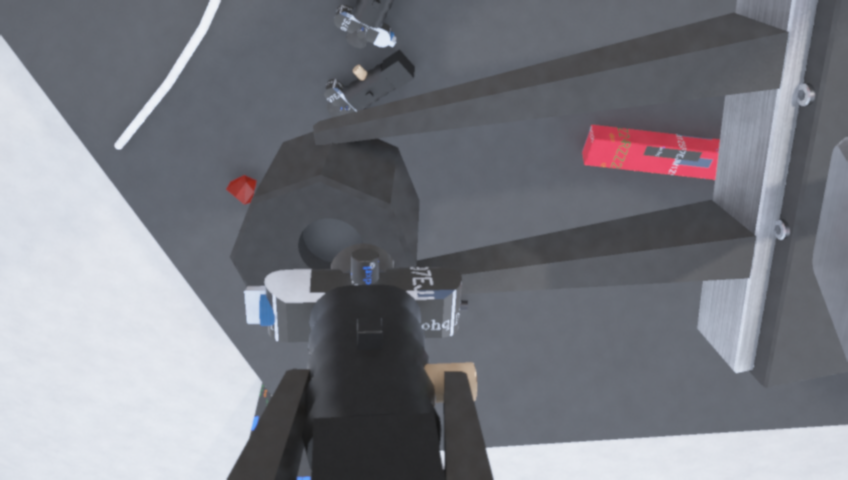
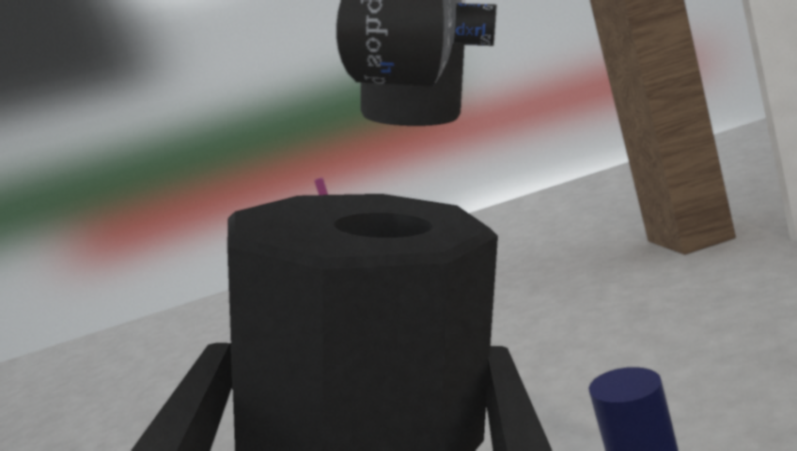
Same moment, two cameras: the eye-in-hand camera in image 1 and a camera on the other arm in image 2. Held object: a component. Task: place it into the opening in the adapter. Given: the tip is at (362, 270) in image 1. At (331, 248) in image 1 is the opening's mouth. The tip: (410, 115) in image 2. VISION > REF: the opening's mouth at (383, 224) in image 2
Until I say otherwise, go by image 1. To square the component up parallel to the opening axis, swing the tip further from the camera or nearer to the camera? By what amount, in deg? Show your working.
If it were straight, the component would be seen about 31° from end-on
It's seen about 30° from end-on
Its back end leans 31 - 30 = 1° nearer to the camera, so its tip points further from the camera
Answer: 1 deg nearer
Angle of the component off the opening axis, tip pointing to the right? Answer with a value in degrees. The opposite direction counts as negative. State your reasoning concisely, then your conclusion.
Tip at (362, 270)
30 mm back along its center line: (369, 377)
If it were straight, that would be at (343, 380)
The difference has a component of 24.9 px to the right
At about 7.07 px/mm, that's 24.9 / 7.07 = 3.5 mm
Its back end leans asin(3.5 / 30) = 7° that way, so its tip points to the left
Answer: -7
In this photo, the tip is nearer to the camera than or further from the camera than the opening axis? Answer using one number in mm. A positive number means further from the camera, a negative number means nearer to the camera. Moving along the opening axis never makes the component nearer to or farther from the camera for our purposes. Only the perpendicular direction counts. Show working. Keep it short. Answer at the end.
Image 1: tip at (362, 270), opening at (331, 248)
Image 2: tip at (410, 115), opening at (383, 224)
Let g be the gap along the axis, d the offset away from image 1's camera, and s the offset to the right in image 1
s ≈ 6.8 mm
In image 1 it looks 2.5 mm out along the axis: 0.5 g + 0.86 d - 0.04 s = 2.5
In image 2 it looks 12.9 mm out along the axis: 0.97 g + 0.09 d - 0.23 s = 12.9
Solving: g = 15.4 mm, d = -5.8 mm
Answer: -5.8
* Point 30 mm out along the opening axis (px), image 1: (306, 336)
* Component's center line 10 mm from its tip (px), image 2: (413, 26)
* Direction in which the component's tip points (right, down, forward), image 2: [-0.02, 0.93, 0.36]
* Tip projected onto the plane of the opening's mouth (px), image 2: (406, 242)
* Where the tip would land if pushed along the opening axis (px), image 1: (370, 230)
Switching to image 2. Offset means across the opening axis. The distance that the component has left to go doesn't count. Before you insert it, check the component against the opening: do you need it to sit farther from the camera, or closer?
Farther
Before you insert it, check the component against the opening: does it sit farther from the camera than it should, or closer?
Closer
